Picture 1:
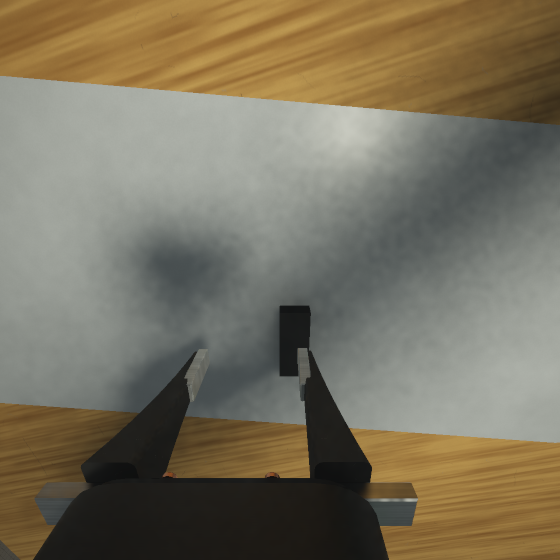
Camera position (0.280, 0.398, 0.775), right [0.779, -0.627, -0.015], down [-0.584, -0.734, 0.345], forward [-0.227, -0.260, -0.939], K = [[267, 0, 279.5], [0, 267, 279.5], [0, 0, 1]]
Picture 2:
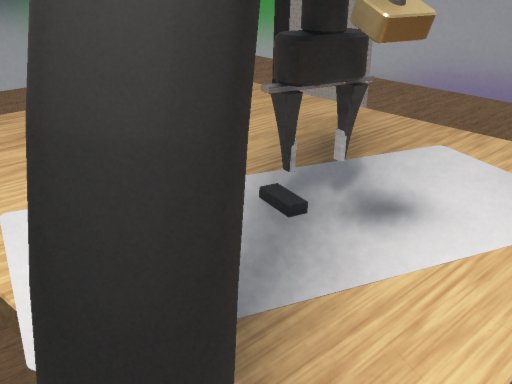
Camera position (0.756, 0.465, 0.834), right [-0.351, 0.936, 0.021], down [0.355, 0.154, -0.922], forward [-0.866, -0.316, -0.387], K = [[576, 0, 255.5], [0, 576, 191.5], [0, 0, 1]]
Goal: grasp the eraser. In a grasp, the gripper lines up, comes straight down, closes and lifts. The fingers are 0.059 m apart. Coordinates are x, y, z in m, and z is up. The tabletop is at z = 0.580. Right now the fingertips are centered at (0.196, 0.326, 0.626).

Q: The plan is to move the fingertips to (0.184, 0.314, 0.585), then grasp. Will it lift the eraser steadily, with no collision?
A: No.
